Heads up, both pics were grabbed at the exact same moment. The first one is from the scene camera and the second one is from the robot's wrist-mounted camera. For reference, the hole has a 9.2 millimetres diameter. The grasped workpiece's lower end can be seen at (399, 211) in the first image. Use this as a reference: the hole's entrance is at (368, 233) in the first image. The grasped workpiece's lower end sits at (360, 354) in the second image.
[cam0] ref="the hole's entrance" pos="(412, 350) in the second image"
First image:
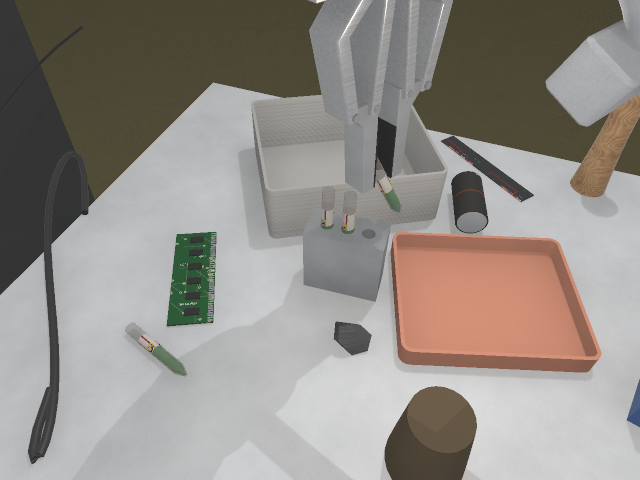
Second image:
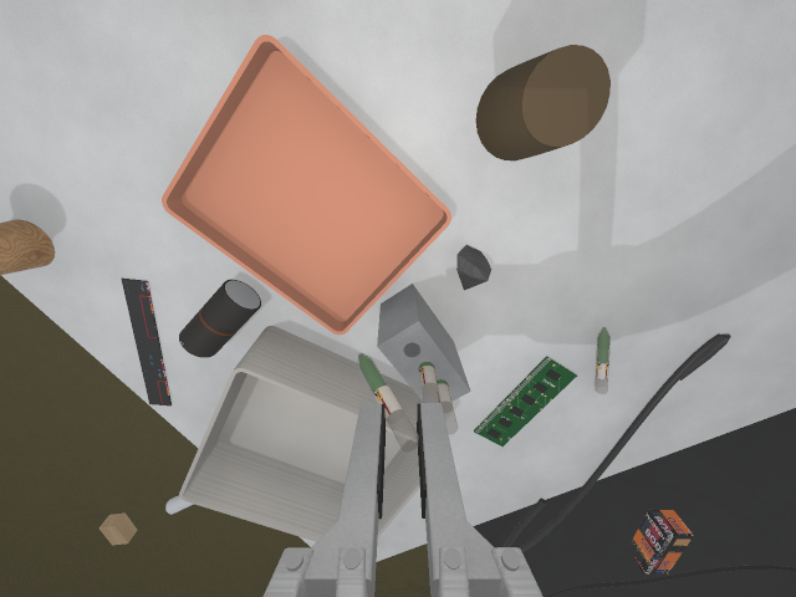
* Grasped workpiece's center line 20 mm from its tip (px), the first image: (390, 195)
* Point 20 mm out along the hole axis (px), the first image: (371, 212)
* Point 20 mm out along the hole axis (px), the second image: (414, 372)
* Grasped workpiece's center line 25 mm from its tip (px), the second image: (379, 387)
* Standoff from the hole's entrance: 4.6 mm
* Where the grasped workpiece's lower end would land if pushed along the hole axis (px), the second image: (360, 349)
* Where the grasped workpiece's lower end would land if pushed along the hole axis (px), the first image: (398, 216)
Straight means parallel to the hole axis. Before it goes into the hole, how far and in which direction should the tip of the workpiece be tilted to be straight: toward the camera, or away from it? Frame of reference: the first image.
15° toward the camera
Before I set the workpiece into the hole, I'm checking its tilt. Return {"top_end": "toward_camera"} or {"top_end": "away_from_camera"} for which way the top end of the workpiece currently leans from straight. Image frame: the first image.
{"top_end": "toward_camera"}
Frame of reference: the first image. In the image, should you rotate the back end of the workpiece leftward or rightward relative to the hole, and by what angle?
Rightward, 23°
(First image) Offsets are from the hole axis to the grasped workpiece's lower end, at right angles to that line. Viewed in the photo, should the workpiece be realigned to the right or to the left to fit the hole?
Left
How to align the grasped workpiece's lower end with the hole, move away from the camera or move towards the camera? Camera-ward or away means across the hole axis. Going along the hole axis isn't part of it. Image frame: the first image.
Towards
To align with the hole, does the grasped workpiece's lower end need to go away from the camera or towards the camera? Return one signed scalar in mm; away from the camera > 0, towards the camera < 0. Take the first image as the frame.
-20.8
